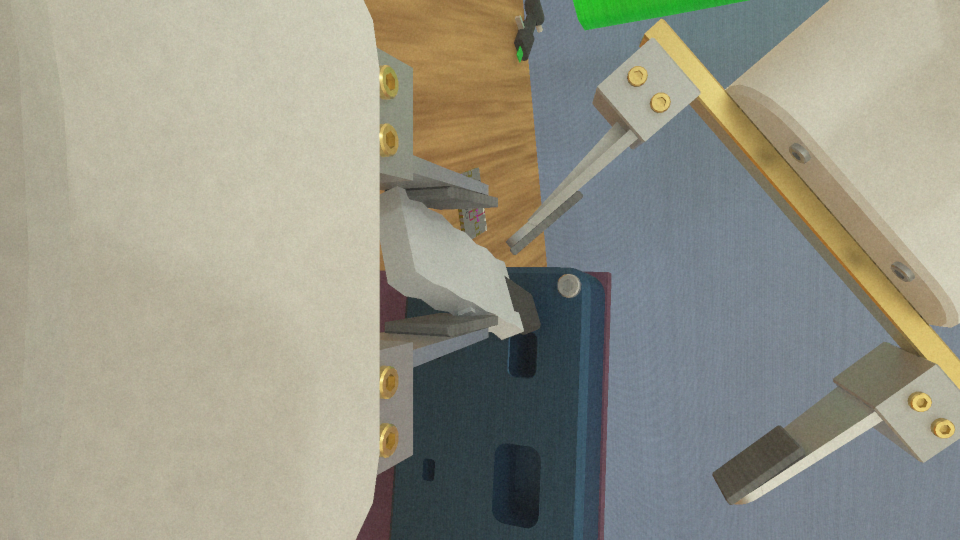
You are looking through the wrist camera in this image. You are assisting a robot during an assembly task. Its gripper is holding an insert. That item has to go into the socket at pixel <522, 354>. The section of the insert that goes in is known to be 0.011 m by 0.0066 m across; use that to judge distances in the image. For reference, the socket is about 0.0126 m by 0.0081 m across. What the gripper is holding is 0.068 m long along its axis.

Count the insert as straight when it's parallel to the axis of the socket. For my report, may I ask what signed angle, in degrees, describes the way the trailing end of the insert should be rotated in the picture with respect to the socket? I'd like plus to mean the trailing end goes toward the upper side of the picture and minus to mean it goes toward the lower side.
-10°
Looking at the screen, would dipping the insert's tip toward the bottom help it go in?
No
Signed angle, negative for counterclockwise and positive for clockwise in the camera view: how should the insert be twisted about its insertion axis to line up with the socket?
23°
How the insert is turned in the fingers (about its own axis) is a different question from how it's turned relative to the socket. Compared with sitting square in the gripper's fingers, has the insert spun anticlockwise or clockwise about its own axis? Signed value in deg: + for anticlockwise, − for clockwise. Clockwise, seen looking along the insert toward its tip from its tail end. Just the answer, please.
23
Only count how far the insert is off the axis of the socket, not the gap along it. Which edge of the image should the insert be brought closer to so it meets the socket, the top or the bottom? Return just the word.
bottom
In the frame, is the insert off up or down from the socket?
up
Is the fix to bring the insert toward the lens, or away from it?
Away from the lens, 1 mm.
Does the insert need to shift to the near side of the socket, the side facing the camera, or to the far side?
far
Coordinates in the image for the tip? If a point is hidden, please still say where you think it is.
(526, 314)
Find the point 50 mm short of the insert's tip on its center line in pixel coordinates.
(440, 262)
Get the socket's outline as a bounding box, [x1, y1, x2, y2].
[508, 331, 536, 377]
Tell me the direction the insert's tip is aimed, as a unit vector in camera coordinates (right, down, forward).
[0.41, 0.29, 0.86]
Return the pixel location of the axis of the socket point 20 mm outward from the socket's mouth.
(493, 355)
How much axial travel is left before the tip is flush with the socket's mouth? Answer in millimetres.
1 mm
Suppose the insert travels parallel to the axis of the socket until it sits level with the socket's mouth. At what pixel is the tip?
(528, 314)
